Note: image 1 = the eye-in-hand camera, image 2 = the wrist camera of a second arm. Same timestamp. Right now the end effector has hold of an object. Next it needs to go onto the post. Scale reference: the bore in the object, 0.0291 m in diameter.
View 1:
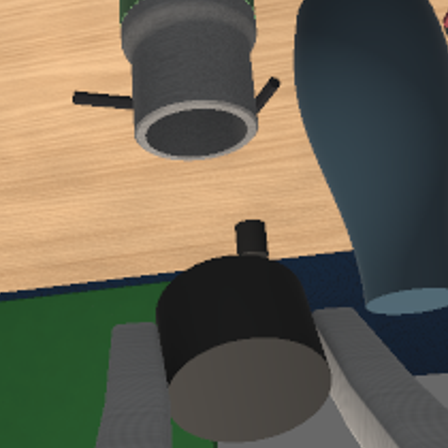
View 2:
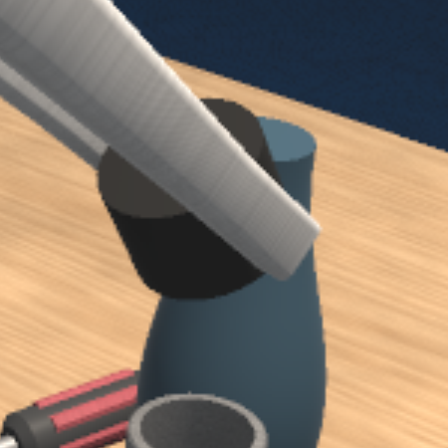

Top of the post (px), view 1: [196, 134]
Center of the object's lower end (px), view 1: [230, 308]
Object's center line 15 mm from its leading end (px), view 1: [242, 364]
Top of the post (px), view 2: [197, 430]
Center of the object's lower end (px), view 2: [213, 240]
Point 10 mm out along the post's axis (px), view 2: [202, 388]
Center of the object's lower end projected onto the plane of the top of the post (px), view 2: [195, 414]
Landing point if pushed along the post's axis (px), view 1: [214, 140]

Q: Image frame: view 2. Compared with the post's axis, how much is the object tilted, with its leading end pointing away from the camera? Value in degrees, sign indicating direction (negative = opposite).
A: 18

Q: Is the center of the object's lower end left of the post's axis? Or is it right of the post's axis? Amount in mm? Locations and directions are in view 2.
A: 0.7 mm left

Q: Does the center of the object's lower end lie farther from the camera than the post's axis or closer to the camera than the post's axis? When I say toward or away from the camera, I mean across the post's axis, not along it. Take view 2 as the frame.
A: Farther

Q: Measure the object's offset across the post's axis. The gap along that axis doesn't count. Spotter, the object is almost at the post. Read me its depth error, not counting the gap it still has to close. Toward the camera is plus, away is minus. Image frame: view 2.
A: -5.6 mm

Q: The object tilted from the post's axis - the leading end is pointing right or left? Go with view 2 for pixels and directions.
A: Right

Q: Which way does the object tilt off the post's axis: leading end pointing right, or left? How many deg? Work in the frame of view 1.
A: 5 degrees left
